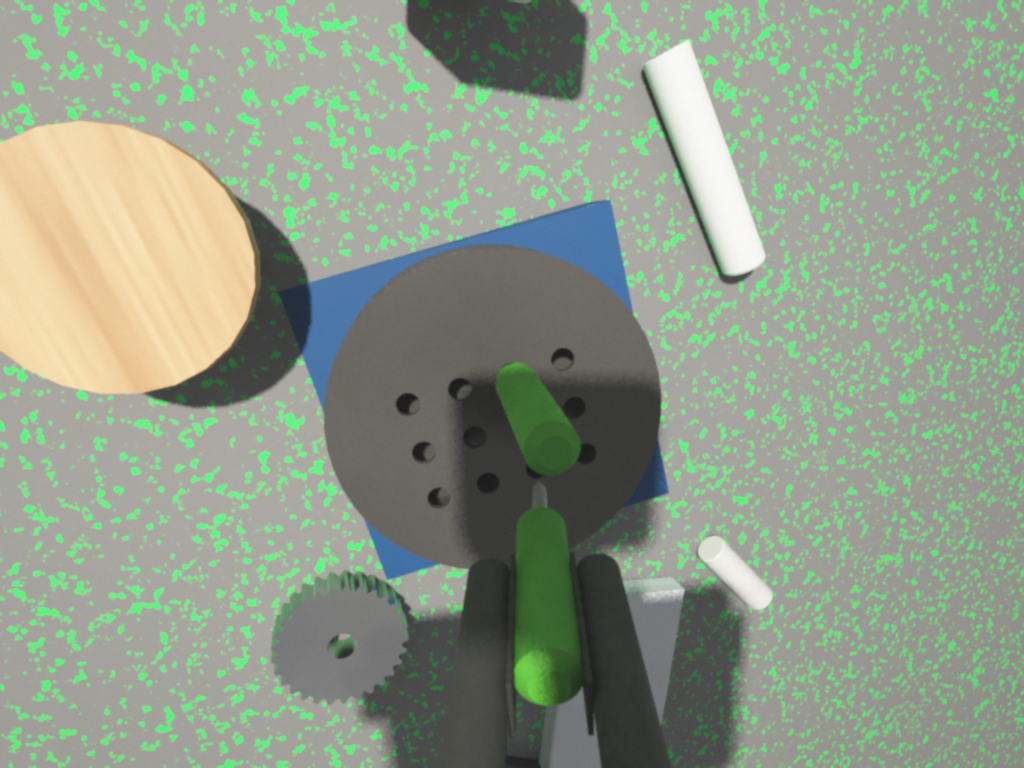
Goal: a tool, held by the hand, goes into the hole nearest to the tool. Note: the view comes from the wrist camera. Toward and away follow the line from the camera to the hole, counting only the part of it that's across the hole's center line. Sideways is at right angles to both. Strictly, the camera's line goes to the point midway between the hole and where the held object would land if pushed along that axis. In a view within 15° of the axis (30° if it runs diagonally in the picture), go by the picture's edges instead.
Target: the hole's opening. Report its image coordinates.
[537, 468]

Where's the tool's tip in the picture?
[538, 481]

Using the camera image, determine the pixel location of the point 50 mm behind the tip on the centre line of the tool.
[545, 611]

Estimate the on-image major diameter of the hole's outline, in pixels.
23 px

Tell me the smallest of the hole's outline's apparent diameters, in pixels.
21 px

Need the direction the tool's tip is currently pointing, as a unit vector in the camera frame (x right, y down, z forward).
[0.02, -0.29, 0.96]

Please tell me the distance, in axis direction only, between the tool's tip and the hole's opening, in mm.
12 mm

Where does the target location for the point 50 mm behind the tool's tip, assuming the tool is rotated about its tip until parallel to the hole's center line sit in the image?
[592, 607]

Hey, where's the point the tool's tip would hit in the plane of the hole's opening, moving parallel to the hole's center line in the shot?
[530, 461]

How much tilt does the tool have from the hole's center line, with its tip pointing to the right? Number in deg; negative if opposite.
9

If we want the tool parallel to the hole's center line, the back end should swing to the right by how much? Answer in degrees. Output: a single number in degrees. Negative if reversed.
9

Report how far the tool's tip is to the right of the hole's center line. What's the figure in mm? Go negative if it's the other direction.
-1

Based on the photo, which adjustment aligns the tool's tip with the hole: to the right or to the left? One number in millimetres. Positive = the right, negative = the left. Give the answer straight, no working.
1

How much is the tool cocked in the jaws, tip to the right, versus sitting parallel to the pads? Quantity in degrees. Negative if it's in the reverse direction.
0

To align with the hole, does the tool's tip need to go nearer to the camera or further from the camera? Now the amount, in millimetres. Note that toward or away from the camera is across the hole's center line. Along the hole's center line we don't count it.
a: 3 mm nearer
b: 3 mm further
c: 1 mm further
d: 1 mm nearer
b

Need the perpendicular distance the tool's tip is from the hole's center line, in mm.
3 mm
